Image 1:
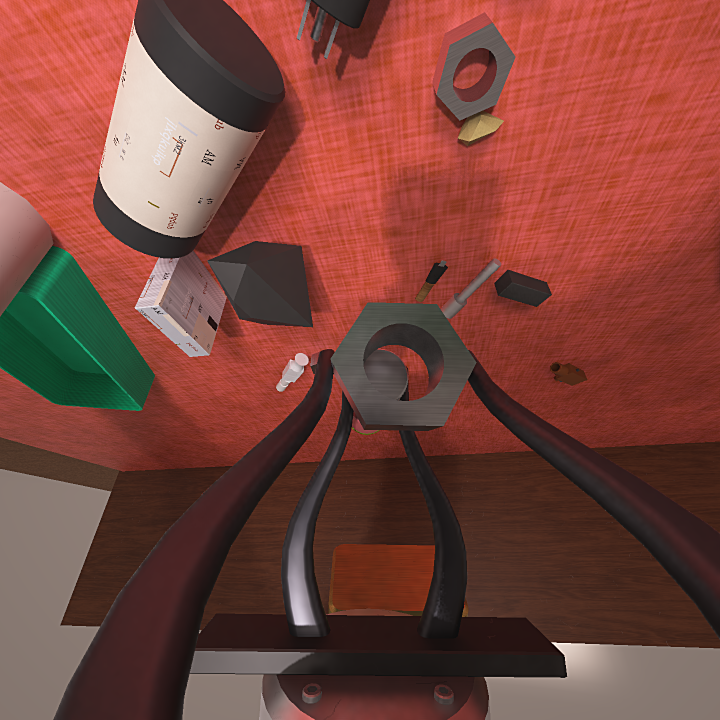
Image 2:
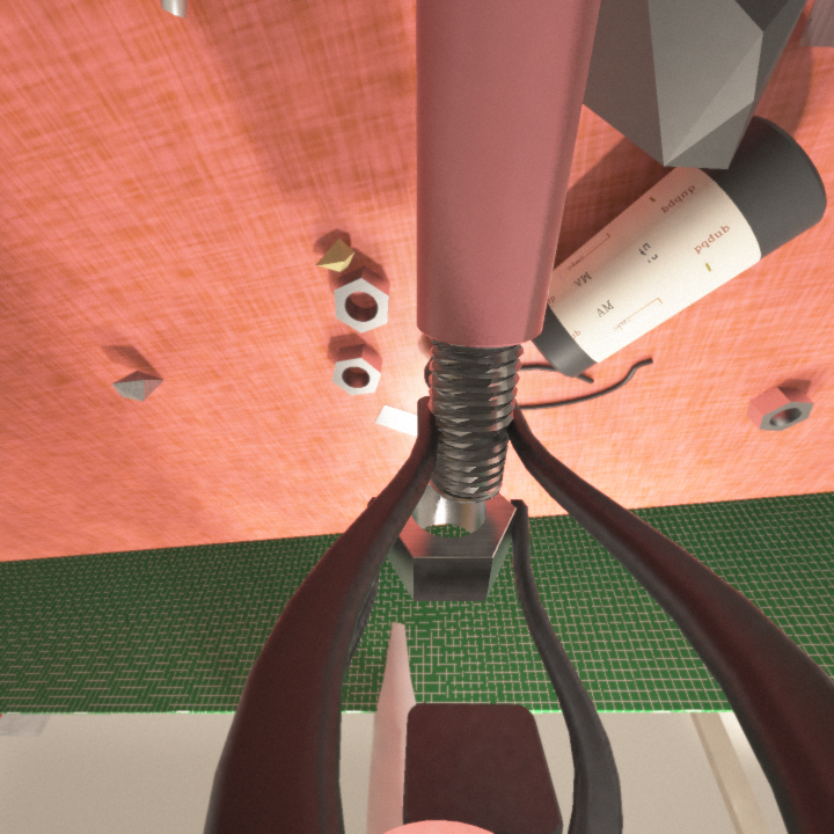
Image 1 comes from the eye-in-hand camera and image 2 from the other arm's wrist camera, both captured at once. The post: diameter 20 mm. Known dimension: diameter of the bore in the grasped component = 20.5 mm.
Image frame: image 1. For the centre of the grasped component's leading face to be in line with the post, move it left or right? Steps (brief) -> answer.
Leading end at (395, 376), post at (379, 375)
Gap along the axis ≈ 8.0 mm
Pushed straight on, it lands at (392, 382)
Its miss has a component of 12.3 px right
Scale that way ≈ 3.04 px/mm
Offset = 12.3 / 3.04 = 4.0 mm
=> left

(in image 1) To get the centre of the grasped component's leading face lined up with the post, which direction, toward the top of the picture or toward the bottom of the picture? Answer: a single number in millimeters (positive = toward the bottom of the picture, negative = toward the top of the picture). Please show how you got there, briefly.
Leading end at (395, 376), post at (379, 375)
Gap along the axis ≈ 8.0 mm
Pushed straight on, it lands at (392, 382)
Its miss has a component of 6.6 px toward the bottom of the picture
Scale that way ≈ 2.97 px/mm
Offset = 6.6 / 2.97 = 2.2 mm
=> -2.2

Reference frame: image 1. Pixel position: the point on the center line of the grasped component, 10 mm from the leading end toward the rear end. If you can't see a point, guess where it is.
(399, 368)

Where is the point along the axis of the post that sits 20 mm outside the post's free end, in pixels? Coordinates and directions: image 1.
(385, 357)

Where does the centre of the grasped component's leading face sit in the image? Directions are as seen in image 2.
(448, 507)

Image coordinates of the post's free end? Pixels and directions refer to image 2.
(464, 479)

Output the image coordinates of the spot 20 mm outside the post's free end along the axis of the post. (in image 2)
(459, 532)

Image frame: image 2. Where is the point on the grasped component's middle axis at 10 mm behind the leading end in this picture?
(446, 533)

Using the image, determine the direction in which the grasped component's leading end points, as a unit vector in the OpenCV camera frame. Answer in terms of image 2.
[0.00, -0.86, -0.52]

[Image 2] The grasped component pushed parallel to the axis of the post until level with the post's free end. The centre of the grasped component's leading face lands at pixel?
(449, 484)
